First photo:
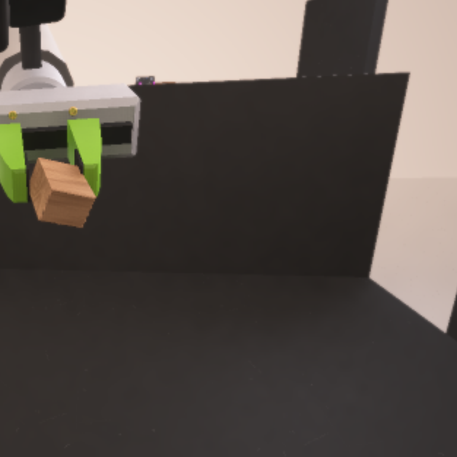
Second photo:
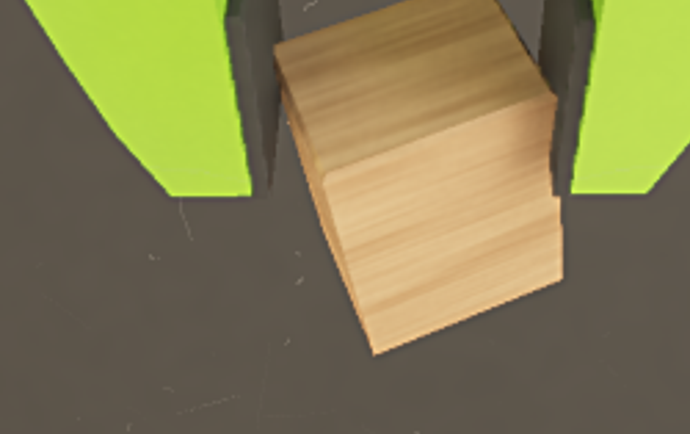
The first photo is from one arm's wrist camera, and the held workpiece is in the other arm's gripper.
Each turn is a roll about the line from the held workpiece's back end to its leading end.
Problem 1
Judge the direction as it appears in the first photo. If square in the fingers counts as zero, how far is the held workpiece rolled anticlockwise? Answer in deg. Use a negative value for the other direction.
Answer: -21
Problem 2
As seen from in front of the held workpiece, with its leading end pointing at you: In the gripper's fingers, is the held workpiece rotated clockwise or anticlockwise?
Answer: Clockwise
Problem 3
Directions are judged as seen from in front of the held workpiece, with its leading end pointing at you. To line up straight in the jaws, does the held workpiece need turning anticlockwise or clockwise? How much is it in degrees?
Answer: Anticlockwise, 21°
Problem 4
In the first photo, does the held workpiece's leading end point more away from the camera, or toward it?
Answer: Toward
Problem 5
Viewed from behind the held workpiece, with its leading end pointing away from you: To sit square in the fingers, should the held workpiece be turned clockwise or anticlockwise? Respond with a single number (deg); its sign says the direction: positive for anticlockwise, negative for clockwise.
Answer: -21
